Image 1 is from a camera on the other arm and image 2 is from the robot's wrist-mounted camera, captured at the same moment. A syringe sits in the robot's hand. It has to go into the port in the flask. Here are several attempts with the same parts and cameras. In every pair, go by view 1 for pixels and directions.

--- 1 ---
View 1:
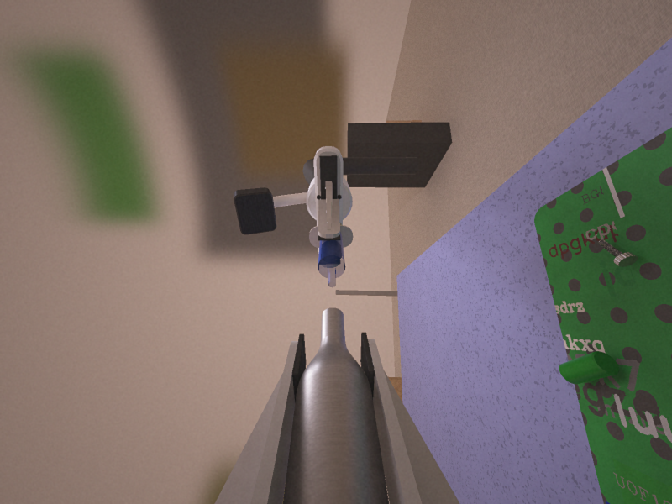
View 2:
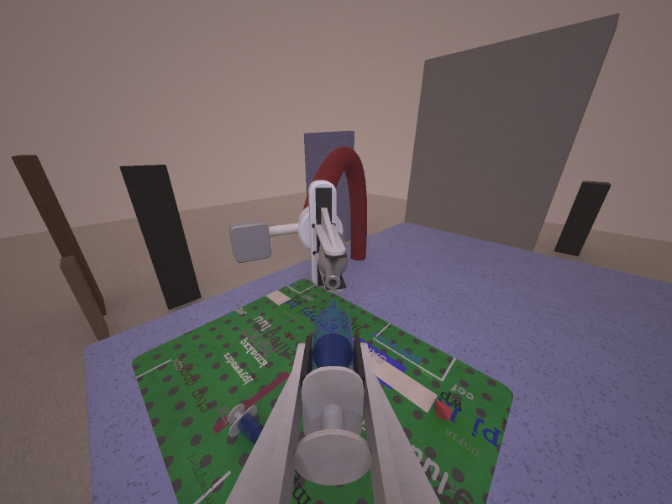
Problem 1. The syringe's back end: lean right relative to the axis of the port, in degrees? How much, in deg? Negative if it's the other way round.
0.0
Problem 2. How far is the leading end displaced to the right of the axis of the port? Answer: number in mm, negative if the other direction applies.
0.0
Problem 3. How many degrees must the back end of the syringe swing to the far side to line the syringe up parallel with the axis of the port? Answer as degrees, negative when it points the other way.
0.0
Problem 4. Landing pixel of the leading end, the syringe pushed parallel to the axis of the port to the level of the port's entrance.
[332, 315]
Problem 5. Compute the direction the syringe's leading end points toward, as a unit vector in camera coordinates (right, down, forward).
[0.03, 0.48, -0.88]

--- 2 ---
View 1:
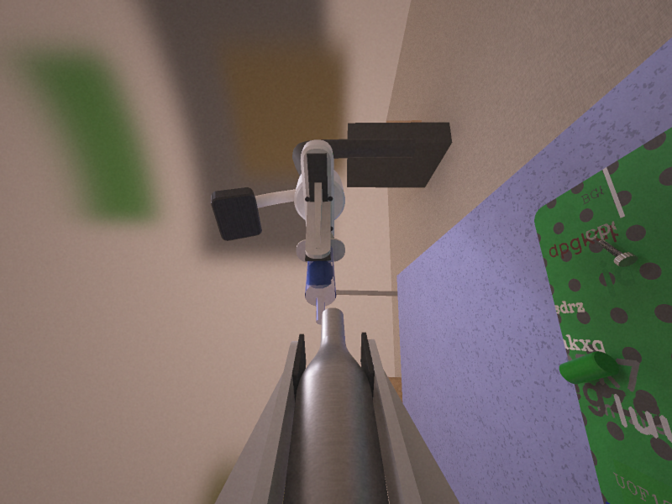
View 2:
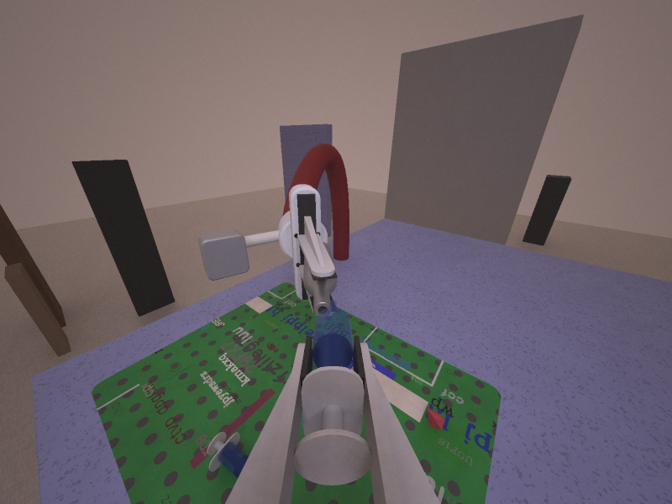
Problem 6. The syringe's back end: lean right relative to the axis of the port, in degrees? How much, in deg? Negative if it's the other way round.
-1.6
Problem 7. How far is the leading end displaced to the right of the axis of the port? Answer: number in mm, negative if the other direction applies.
-6.5
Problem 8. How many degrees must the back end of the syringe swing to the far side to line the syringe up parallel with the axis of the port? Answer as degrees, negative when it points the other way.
5.0
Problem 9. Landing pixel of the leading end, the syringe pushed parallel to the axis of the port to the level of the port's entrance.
[320, 324]
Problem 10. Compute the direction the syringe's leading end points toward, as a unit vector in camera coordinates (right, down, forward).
[0.05, 0.55, -0.83]

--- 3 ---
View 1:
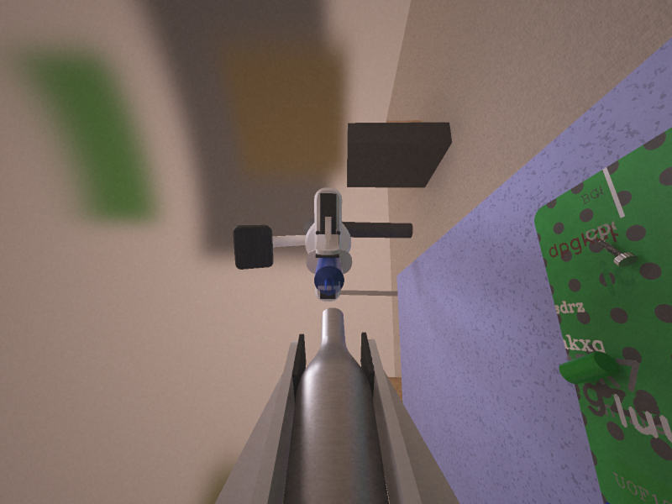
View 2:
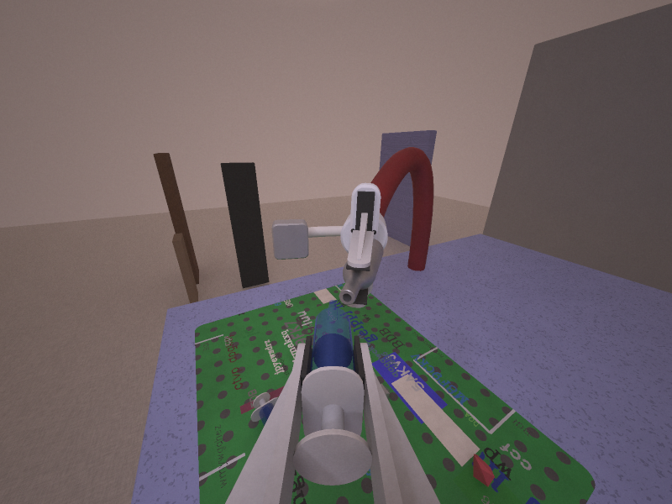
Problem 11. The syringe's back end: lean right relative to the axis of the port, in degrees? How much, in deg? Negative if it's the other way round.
-0.1
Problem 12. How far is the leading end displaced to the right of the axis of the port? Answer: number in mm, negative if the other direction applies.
-1.7
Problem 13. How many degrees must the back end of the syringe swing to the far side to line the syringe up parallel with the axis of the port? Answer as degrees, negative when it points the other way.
-17.4
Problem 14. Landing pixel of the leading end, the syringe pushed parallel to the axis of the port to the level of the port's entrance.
[329, 306]
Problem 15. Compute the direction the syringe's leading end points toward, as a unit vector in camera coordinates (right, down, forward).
[0.03, 0.19, -0.98]

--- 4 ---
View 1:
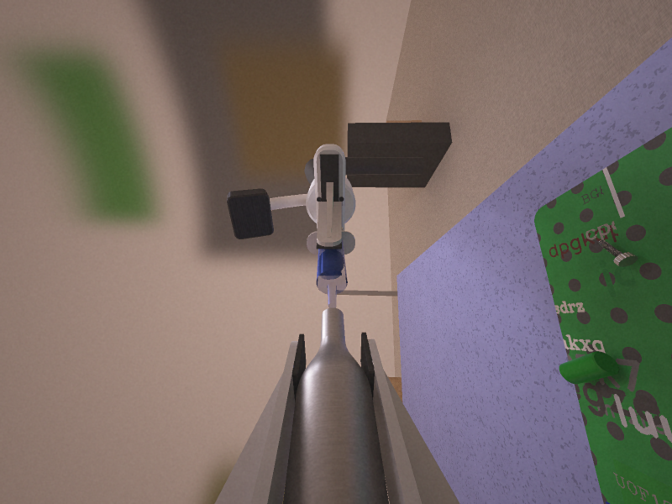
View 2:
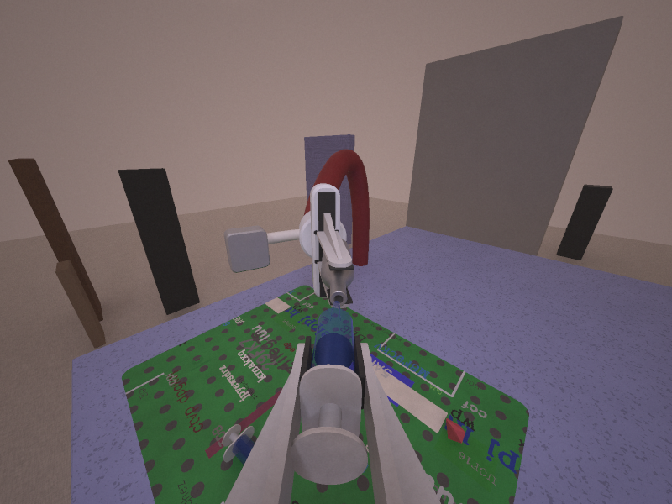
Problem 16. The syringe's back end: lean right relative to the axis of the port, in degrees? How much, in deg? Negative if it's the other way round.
-0.1
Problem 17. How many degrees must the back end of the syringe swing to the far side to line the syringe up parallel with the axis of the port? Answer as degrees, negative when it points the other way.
2.4
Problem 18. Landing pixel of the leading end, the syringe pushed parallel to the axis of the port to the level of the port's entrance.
[332, 313]
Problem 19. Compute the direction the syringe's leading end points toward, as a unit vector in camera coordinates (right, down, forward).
[0.03, 0.51, -0.86]

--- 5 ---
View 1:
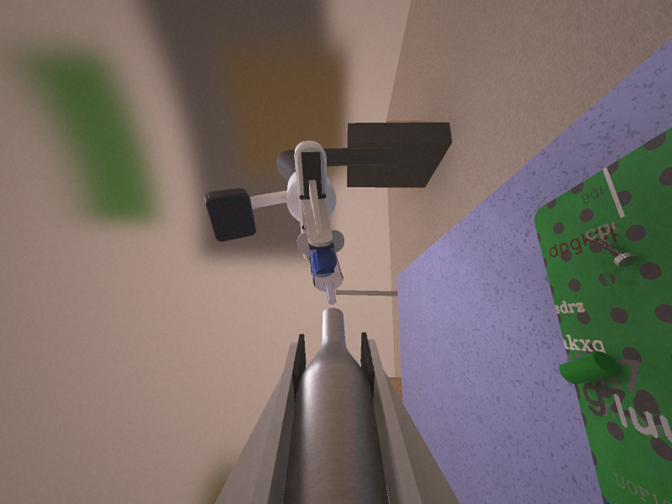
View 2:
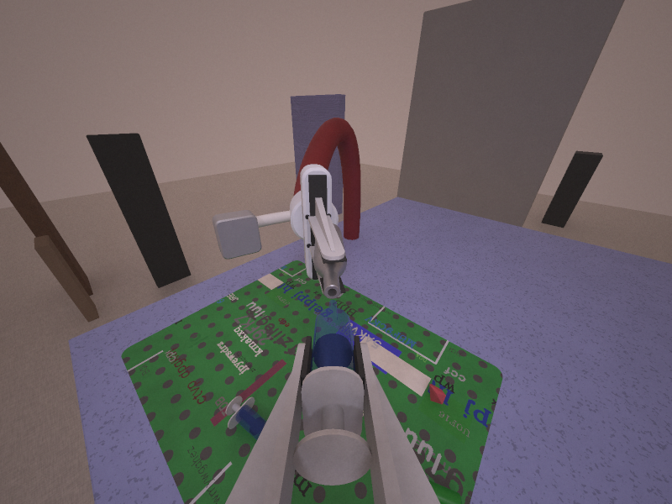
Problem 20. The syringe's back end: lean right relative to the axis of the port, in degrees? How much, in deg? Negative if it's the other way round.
-6.8
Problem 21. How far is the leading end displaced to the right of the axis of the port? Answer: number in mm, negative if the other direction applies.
0.0
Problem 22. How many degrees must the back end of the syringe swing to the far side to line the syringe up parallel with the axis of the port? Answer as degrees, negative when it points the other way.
2.4
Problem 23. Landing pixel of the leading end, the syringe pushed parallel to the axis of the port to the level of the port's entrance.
[332, 315]
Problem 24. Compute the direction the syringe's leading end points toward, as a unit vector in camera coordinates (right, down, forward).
[0.14, 0.51, -0.85]
